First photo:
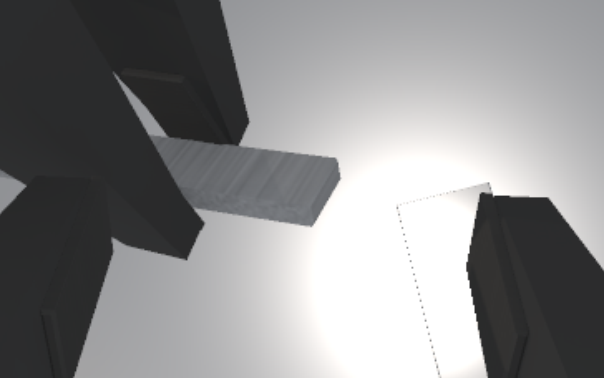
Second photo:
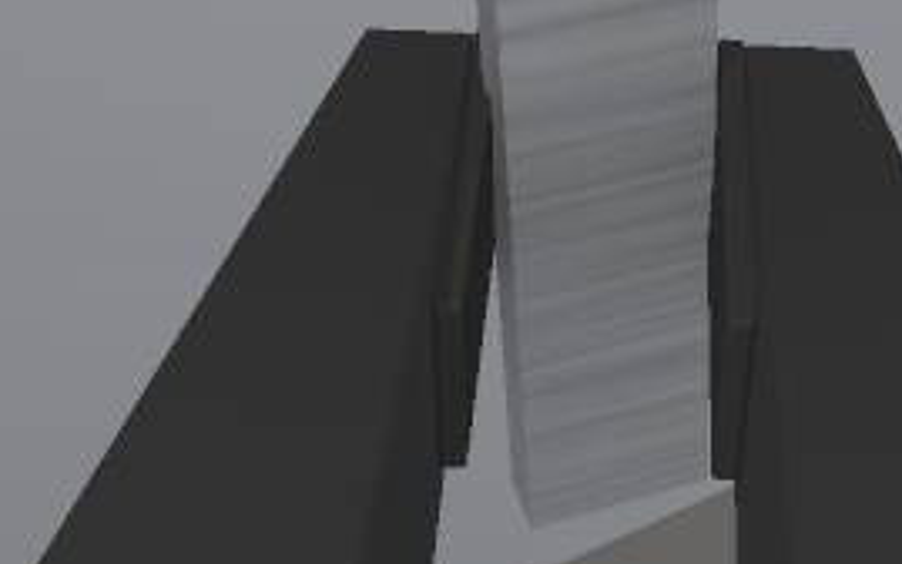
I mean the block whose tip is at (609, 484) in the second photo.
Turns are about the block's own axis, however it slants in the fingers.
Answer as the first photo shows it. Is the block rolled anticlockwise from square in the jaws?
No
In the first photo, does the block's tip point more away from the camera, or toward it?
Toward
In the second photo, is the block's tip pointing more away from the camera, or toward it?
Away
